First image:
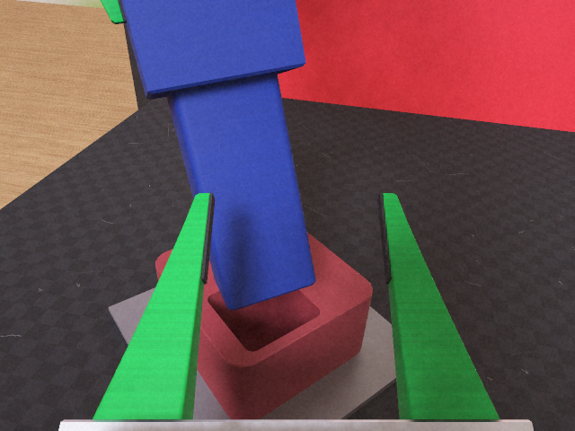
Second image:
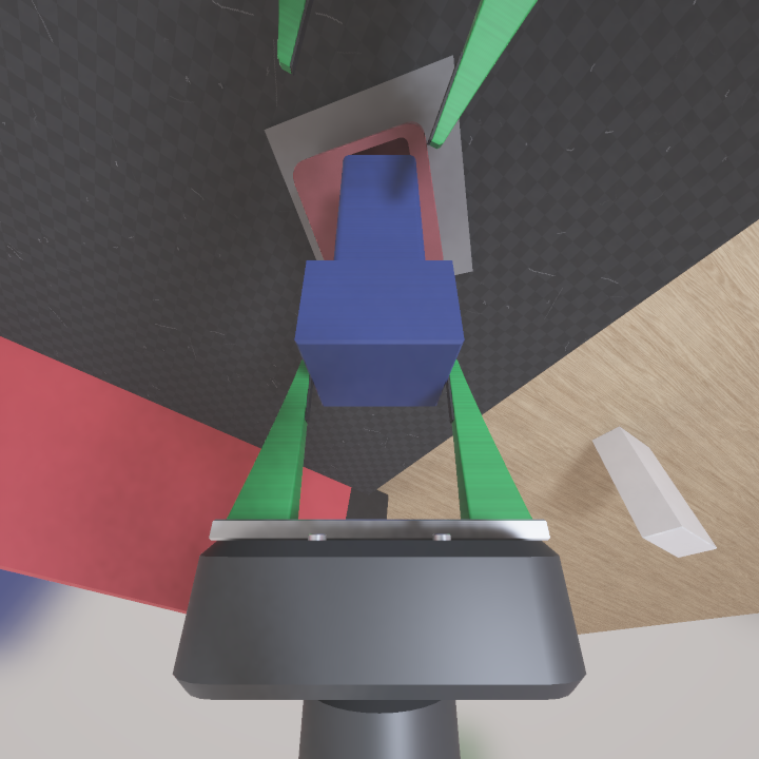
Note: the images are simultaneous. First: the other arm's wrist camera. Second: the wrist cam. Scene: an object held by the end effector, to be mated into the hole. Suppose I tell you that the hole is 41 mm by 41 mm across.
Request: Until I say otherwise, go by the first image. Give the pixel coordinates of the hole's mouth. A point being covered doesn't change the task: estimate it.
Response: (263, 305)

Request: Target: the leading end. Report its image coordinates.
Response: (263, 282)

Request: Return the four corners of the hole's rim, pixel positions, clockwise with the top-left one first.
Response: (204, 297), (273, 265), (323, 313), (250, 354)

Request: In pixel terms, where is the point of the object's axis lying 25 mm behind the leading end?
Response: (251, 231)

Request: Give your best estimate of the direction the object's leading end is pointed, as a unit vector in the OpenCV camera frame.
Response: [0.18, 0.94, 0.29]

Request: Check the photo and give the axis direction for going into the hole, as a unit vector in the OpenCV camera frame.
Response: [-0.04, 0.81, 0.58]

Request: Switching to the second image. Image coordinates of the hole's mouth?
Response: (381, 186)

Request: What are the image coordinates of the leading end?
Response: (379, 190)

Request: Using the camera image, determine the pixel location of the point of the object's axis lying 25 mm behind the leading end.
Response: (379, 218)

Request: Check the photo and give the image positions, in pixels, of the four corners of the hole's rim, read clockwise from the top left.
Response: (340, 158), (406, 135), (420, 212), (361, 228)

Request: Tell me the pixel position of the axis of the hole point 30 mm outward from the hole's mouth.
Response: (376, 196)

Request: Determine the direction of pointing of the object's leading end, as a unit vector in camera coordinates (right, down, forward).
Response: [0.00, -0.89, 0.46]

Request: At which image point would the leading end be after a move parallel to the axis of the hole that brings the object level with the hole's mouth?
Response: (381, 186)

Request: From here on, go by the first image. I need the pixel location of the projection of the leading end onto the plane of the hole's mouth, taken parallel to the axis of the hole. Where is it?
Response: (263, 305)

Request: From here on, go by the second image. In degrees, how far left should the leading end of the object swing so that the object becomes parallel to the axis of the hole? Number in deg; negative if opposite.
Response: -5.4

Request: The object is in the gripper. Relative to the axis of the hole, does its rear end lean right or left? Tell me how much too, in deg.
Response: 5.4° right

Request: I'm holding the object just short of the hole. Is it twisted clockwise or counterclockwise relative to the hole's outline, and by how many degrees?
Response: Clockwise, 16.8 degrees.

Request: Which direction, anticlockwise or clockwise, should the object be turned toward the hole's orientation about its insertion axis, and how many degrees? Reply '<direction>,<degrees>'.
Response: anticlockwise,16.8

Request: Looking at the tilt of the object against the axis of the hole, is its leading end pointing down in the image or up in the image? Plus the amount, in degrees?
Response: 21.8° up

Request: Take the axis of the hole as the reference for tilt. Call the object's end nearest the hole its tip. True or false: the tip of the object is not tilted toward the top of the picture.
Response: False

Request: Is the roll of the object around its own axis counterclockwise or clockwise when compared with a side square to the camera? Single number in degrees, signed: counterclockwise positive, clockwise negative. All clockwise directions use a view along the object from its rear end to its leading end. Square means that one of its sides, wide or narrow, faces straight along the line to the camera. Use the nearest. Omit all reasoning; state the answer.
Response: 0.0

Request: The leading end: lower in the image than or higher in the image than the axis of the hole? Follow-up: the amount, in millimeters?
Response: 0.0 mm

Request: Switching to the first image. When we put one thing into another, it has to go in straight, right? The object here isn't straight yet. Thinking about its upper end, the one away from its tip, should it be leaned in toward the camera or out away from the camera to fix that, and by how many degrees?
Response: In toward the camera, 19.3 degrees.

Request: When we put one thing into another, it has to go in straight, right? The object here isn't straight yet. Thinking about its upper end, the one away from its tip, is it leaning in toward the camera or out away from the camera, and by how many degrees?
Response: Out away from the camera, 19.3 degrees.

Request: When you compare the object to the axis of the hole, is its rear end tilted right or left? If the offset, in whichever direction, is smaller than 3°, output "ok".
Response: left

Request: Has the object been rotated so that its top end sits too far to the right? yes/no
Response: no
